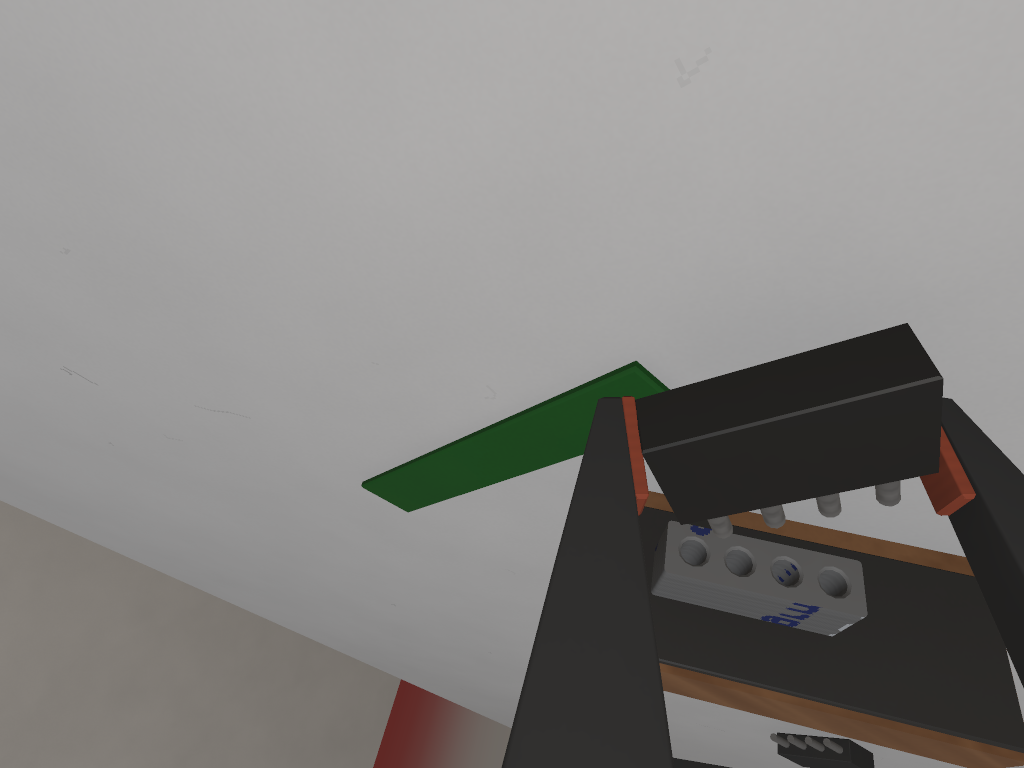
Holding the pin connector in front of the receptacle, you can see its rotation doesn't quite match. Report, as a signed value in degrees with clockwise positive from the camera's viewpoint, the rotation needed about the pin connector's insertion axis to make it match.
+13 degrees

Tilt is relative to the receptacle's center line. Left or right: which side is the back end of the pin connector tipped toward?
Left

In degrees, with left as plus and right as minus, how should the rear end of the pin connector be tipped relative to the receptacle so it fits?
-26°

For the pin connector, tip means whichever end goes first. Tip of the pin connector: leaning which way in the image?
Right

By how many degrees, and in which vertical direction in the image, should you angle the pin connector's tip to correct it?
6° up

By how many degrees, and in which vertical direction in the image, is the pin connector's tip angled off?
6° down

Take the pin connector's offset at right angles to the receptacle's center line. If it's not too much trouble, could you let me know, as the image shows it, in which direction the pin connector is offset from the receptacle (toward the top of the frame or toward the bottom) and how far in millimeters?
Toward the top of the frame, 1.9 mm
